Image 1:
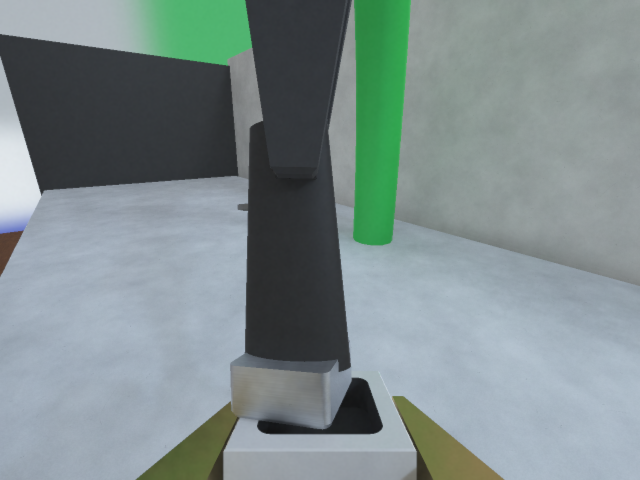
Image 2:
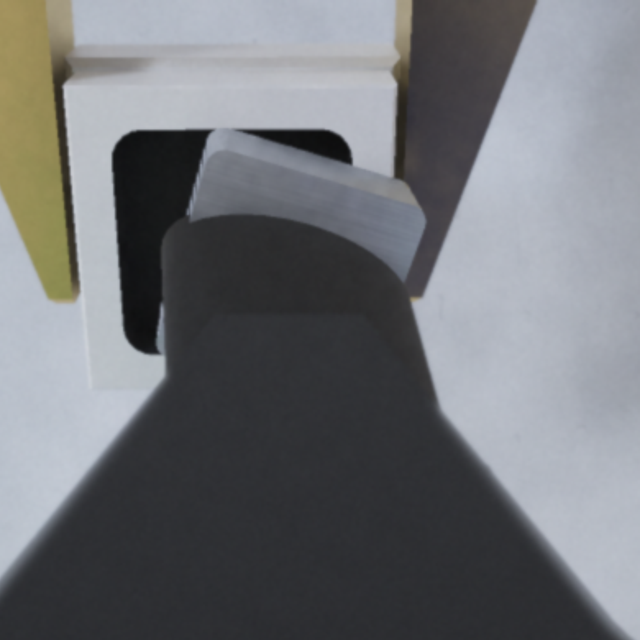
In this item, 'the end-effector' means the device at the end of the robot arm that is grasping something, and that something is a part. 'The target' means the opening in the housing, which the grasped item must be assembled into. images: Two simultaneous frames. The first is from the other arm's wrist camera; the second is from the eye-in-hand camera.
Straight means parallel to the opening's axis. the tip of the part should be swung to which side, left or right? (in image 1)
left
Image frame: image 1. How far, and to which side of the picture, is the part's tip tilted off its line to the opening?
2° to the right
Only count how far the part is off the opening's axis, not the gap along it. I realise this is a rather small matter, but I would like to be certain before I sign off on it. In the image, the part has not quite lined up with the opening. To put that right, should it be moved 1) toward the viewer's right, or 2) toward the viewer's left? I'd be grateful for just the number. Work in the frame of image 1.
1
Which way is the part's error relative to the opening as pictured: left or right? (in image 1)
Left
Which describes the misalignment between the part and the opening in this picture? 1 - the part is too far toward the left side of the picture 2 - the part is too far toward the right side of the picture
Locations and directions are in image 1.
1
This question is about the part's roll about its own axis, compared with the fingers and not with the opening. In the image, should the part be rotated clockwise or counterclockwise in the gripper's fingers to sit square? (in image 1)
counterclockwise
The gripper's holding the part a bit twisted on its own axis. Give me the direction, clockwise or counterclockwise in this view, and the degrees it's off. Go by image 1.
Clockwise, 17°
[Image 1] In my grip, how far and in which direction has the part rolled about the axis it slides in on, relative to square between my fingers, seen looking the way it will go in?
17° clockwise
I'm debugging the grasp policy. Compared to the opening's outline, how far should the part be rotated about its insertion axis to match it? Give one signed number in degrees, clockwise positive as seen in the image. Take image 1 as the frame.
-17°
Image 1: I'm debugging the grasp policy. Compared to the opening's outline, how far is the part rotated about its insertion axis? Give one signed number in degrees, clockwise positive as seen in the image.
17°
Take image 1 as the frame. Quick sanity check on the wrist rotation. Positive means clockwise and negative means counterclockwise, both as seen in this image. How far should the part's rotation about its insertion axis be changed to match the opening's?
-17°
